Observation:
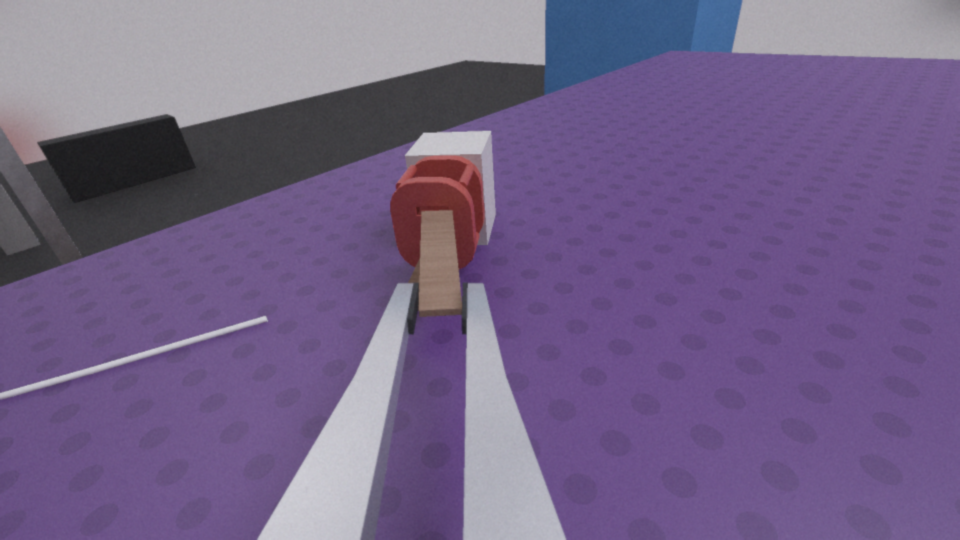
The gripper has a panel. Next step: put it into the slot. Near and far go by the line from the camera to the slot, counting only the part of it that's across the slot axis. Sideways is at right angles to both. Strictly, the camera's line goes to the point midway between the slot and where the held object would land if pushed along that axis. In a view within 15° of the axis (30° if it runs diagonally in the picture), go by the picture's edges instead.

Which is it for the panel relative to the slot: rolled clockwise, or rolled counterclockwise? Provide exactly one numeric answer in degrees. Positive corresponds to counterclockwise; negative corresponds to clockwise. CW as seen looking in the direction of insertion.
-4

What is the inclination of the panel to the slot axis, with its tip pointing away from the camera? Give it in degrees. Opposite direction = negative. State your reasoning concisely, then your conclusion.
Tip at (437, 213)
50 mm back along its center line: (438, 263)
If it were straight, that would be at (411, 263)
The difference has a component of 11.1 px toward the camera
At about 1.87 px/mm, that's 11.1 / 1.87 = 5.9 mm
Its back end leans asin(5.9 / 50) = 7° that way, so its tip points away from the camera
So: 7

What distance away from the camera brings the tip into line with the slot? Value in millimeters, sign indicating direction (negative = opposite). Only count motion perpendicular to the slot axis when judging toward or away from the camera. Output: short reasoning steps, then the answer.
Tip at (437, 213), slot at (431, 211)
Gap along the axis ≈ 3.3 mm
Pushed straight in, it lands at (438, 210)
Its miss has a component of 3.4 px toward the camera
Scale that way ≈ 1.64 px/mm
Offset = 3.4 / 1.64 = 2.1 mm
So: 2.1

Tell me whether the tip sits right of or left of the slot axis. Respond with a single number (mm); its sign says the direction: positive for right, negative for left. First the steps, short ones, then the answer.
Tip at (437, 213), slot at (431, 211)
Gap along the axis ≈ 3.3 mm
Pushed straight in, it lands at (438, 210)
Its miss has a component of 5.5 px right
Scale that way ≈ 1.89 px/mm
Offset = 5.5 / 1.89 = 2.9 mm
So: 2.9

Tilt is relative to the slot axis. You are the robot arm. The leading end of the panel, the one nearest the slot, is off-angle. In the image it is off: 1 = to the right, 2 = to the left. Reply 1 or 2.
2

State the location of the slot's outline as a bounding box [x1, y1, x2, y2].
[415, 207, 448, 215]

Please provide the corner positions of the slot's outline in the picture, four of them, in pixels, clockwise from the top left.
(415, 207), (447, 207), (448, 215), (416, 215)

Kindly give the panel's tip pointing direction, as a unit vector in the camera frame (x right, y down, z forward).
[-0.08, -0.53, 0.84]

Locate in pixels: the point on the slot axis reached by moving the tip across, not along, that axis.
(430, 214)
